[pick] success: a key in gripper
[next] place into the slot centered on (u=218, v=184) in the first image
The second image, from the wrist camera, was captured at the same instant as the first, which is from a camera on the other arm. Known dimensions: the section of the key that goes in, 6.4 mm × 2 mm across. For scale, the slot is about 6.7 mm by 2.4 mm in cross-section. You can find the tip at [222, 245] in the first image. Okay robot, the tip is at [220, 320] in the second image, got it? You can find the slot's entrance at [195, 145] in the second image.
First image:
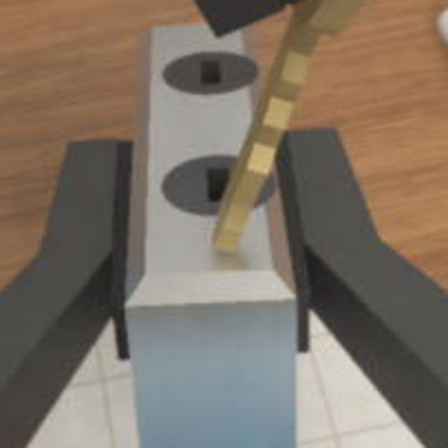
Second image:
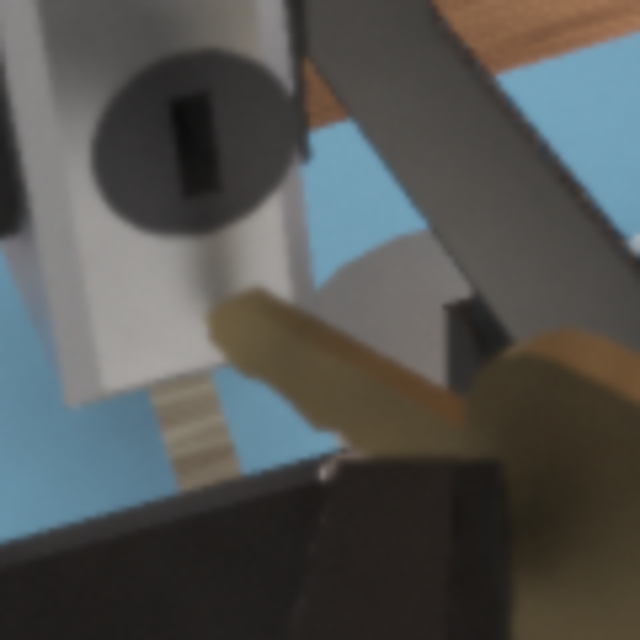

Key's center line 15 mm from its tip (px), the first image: [273, 110]
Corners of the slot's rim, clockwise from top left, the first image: [206, 168], [228, 167], [231, 201], [208, 202]
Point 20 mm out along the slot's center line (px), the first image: [210, 13]
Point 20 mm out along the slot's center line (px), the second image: [302, 338]
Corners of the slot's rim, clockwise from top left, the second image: [168, 100], [209, 90], [222, 189], [182, 199]
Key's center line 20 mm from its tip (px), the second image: [435, 444]
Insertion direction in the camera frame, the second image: [-0.35, -0.58, 0.74]
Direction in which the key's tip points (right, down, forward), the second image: [-0.65, -0.37, 0.66]
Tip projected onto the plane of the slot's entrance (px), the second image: [218, 315]
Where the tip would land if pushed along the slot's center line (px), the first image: [222, 250]
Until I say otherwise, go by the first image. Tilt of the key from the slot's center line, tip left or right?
Left
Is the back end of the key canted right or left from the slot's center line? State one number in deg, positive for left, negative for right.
-21
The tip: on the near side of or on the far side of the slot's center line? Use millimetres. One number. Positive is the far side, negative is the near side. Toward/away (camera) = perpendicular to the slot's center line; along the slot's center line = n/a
-12
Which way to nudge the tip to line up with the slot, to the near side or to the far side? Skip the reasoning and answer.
Far side
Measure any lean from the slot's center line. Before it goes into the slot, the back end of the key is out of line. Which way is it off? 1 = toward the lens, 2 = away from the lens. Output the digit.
2
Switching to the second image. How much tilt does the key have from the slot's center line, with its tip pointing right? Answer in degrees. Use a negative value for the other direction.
-22
